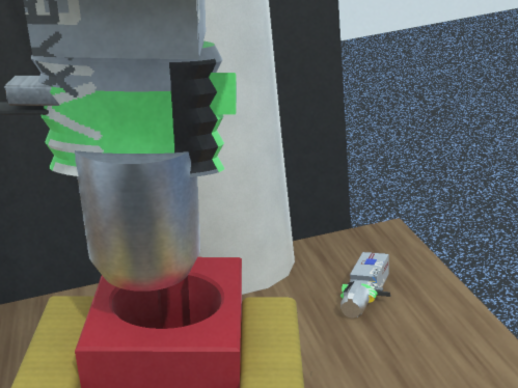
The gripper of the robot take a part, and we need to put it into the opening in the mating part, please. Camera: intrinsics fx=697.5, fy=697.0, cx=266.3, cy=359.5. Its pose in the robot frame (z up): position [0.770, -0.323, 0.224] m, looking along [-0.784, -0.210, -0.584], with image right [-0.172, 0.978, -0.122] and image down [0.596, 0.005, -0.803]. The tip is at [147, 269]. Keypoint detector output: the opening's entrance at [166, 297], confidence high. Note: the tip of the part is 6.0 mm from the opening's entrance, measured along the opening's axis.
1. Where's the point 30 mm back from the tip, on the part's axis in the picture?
[123, 16]

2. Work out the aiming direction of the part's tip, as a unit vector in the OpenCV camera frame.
[-0.02, 0.81, 0.58]

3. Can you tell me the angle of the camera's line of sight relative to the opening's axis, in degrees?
59.5 deg

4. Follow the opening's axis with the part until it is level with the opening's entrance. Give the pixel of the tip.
[150, 308]

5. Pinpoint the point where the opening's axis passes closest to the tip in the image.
[164, 258]

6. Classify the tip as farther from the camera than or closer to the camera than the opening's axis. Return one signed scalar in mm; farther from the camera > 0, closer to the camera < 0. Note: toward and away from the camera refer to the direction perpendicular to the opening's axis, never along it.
-3

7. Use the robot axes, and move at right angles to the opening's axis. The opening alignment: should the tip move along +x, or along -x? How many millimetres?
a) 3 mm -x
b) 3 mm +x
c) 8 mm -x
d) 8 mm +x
a

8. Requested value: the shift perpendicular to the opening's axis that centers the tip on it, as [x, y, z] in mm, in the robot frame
[-3.4, 1.3, -0.3]

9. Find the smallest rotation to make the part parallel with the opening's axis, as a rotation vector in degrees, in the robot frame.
[0, 0, 0]

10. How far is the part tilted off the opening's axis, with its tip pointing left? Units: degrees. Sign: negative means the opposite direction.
0.0

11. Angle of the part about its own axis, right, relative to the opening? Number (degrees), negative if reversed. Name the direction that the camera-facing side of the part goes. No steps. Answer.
0.0
